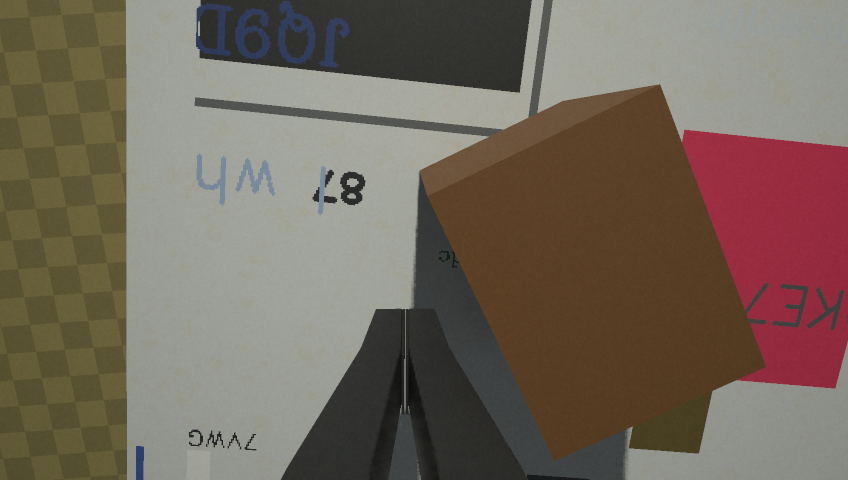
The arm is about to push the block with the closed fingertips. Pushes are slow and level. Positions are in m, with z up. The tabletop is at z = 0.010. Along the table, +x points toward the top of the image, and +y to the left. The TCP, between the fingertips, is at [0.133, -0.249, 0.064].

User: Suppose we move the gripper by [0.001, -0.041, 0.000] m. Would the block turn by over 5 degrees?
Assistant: Yes

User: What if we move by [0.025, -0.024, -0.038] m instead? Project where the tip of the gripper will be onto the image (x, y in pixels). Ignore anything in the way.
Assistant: [473, 224]

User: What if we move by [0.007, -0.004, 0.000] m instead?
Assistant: [420, 310]

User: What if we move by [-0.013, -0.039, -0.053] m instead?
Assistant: [506, 314]

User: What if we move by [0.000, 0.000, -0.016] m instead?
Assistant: [405, 315]
